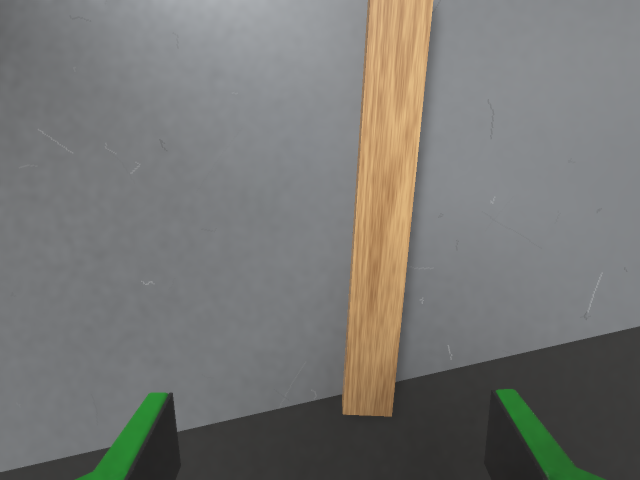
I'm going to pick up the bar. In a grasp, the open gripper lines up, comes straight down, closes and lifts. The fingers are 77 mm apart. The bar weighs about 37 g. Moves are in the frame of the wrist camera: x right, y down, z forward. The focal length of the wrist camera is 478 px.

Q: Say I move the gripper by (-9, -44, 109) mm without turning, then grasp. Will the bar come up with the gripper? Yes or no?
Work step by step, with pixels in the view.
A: Open fingertips: (225, 247) and (387, 245)
Their height above the table: 7 mm
Way in: a finger hits the bar at (388, 269).
Answer: No

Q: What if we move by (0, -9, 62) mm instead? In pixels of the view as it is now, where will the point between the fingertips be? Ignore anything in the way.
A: (327, 340)

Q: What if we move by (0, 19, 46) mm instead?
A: (328, 430)
